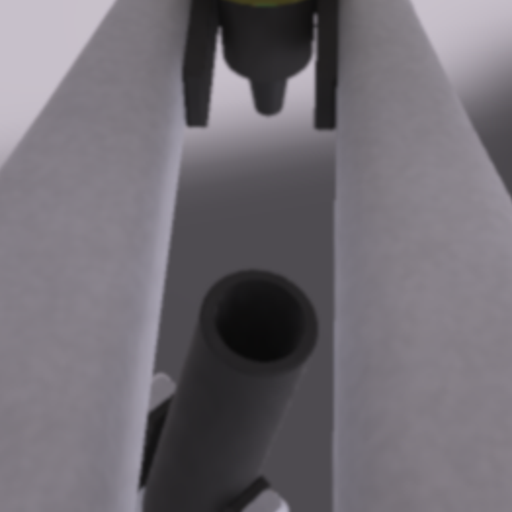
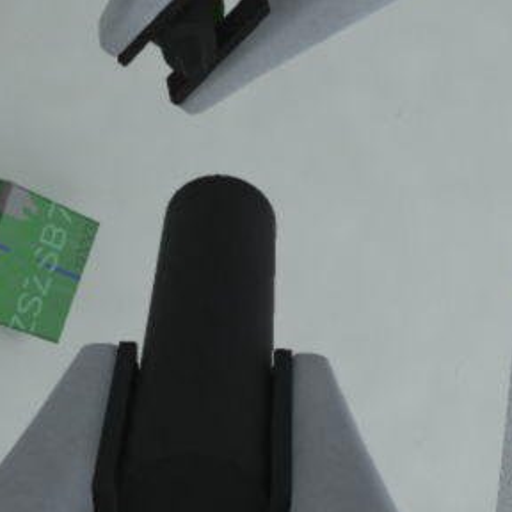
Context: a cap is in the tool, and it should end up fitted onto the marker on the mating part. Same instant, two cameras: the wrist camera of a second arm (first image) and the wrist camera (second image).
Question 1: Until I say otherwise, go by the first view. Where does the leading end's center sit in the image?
(260, 319)

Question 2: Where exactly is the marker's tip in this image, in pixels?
(268, 105)

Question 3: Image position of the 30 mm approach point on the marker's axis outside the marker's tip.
(272, 317)

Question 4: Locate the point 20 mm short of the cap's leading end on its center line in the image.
(224, 415)

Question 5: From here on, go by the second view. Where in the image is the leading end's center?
(220, 223)

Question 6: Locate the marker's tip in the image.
(195, 75)

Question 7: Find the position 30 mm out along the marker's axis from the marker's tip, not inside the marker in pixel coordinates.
(230, 219)

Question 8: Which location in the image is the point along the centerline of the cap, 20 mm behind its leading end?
(210, 332)

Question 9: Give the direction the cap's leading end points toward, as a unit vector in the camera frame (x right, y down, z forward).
[0.00, -0.66, 0.75]

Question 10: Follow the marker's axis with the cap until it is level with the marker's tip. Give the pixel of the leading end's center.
(186, 72)

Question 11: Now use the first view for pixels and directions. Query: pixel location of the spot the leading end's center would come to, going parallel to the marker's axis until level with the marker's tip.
(254, 101)

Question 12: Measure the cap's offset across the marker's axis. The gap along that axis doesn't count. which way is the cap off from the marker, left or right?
left

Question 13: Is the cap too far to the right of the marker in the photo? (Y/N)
N

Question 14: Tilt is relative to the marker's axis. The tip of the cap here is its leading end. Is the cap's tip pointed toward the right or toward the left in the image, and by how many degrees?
Toward the right, 12°

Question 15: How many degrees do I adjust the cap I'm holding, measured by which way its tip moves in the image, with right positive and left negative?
-12°

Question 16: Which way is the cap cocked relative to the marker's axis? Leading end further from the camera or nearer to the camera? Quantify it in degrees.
4 deg nearer

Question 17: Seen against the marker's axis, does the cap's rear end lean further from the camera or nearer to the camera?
further

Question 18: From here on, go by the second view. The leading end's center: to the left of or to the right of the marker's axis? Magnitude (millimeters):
1.1 mm left
